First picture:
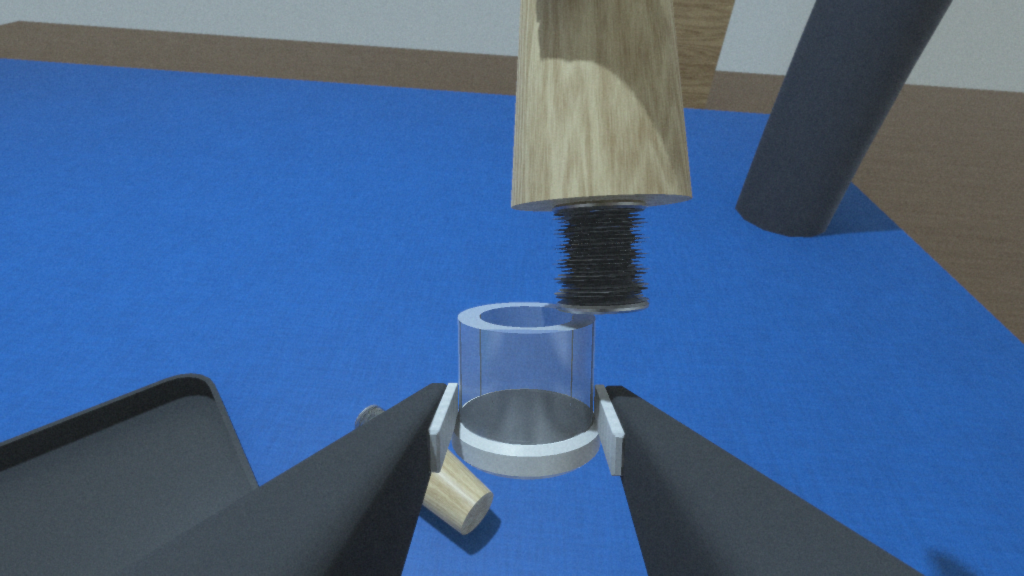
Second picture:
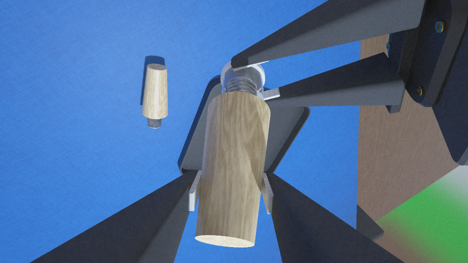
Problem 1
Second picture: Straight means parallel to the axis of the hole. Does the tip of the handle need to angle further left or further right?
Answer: Further left
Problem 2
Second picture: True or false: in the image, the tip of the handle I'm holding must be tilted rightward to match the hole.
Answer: False
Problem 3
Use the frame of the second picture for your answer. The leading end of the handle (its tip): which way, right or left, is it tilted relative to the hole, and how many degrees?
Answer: Right, 4.1°
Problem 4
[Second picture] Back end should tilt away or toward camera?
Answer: toward
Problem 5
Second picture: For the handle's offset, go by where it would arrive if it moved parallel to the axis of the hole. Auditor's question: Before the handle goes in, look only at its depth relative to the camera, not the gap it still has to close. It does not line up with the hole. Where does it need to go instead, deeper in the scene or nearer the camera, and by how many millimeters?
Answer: Deeper in the scene, 13.1 mm
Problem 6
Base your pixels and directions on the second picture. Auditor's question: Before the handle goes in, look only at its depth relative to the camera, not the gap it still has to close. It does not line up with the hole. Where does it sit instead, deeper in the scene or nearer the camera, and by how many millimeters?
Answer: Nearer the camera, 13.1 mm
